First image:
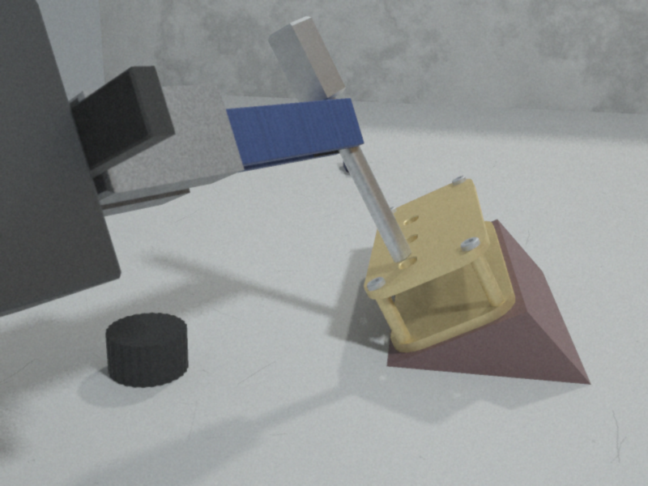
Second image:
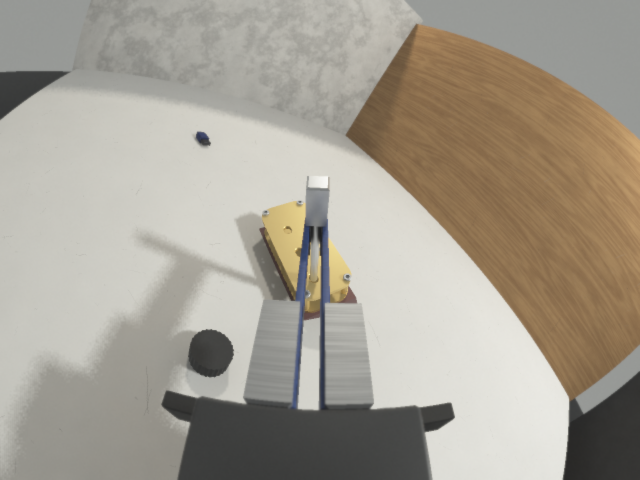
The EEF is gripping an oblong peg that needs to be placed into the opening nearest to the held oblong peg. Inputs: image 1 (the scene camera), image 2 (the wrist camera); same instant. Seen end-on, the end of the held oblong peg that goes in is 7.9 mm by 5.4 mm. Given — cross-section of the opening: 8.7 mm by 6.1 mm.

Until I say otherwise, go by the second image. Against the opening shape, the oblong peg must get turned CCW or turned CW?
CCW

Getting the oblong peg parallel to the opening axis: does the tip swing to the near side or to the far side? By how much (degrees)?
0°
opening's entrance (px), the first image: (407, 262)
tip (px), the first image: (403, 257)
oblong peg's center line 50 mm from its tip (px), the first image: (337, 125)
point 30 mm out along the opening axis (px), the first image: (369, 185)
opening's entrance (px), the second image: (313, 277)
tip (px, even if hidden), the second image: (313, 277)
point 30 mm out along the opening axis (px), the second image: (314, 253)
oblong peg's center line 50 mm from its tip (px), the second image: (315, 231)
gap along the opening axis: 2.5 mm
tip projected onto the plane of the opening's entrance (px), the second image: (313, 279)
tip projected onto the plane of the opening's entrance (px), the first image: (406, 264)

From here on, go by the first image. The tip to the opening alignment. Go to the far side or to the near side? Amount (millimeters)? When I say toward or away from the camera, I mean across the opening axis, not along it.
far side, 0.9 mm
